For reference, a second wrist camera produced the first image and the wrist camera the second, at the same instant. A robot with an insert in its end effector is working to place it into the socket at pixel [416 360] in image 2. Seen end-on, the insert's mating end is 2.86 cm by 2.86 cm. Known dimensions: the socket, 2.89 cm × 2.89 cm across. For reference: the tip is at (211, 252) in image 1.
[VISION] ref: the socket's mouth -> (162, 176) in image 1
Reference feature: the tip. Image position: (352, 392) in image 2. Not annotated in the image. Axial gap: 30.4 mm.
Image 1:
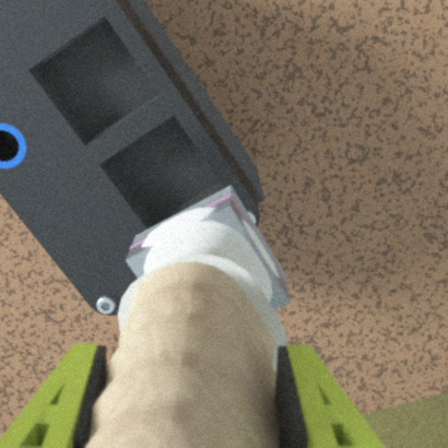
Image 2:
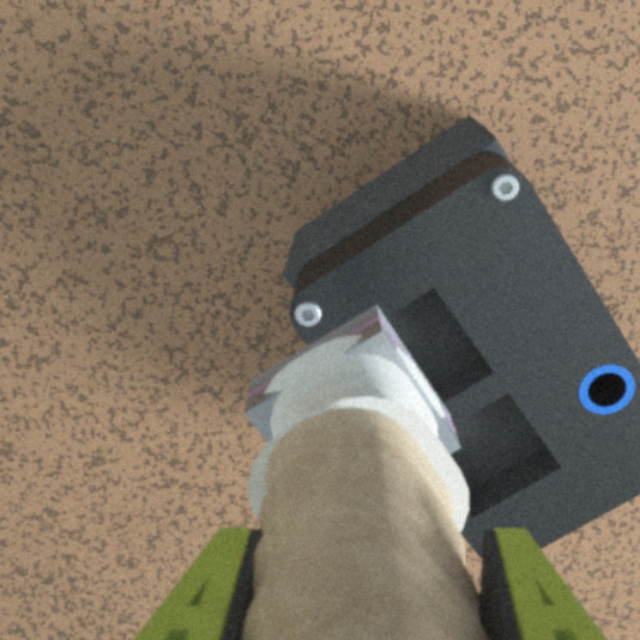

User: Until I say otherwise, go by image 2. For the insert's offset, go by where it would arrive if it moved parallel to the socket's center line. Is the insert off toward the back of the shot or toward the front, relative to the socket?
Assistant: Toward the front
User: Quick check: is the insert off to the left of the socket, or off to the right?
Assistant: It's off to the left.
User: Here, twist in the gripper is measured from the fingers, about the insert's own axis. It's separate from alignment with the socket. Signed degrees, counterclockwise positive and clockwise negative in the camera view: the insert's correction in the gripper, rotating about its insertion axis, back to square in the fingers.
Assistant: -32.0°
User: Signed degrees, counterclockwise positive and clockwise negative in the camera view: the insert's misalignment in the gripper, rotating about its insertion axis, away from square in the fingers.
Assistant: 32.0°
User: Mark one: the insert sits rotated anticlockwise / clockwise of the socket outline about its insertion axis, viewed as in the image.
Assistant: clockwise
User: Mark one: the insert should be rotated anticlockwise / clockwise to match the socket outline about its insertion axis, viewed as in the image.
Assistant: anticlockwise
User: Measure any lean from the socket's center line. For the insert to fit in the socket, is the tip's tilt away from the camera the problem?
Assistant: Yes
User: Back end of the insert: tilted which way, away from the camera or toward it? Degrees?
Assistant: Toward the camera, 1.8°
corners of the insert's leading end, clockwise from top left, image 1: (140, 234), (229, 186), (282, 270), (194, 313)
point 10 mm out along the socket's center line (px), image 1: (158, 187)
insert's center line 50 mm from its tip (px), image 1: (194, 405)
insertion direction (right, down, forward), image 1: [0.01, -0.22, 0.98]
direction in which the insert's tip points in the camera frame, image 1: [0.06, -0.25, 0.96]
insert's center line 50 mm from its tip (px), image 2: (369, 592)
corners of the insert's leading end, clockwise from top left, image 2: (257, 376), (374, 306), (443, 408), (331, 473)
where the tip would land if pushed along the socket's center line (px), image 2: (353, 325)
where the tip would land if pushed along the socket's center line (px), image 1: (212, 207)
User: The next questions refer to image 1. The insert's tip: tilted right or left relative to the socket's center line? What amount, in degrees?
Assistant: right, 2.5 deg
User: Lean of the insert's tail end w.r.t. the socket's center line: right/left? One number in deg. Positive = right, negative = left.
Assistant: -2.5
